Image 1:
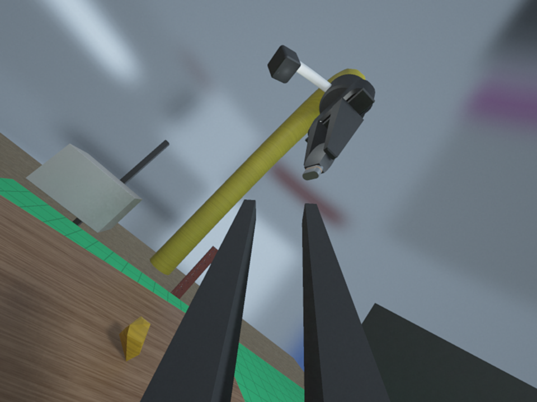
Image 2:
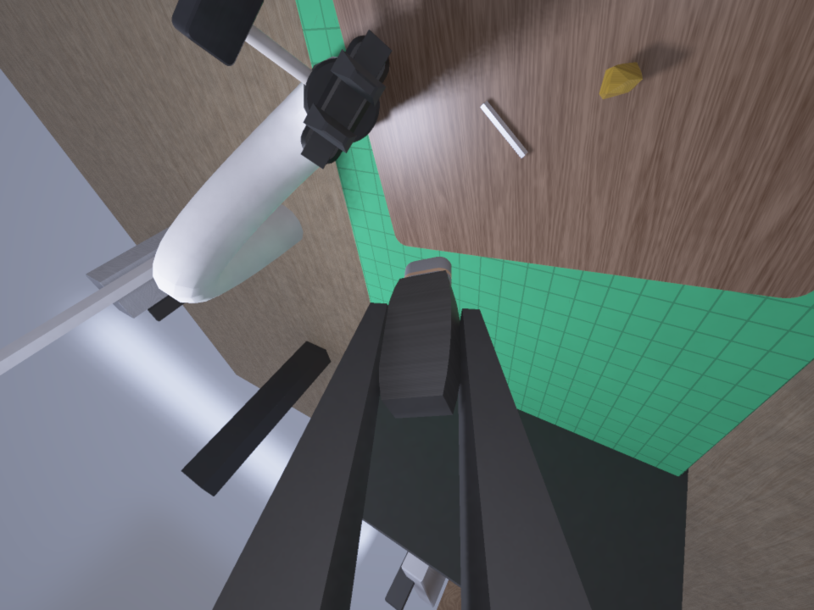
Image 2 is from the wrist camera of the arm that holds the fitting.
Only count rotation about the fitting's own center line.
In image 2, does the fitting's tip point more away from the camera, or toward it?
away
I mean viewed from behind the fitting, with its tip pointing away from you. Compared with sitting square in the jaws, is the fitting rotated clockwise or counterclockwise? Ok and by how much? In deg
counterclockwise, 19 deg
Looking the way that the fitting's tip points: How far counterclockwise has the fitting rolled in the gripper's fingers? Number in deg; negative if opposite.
19
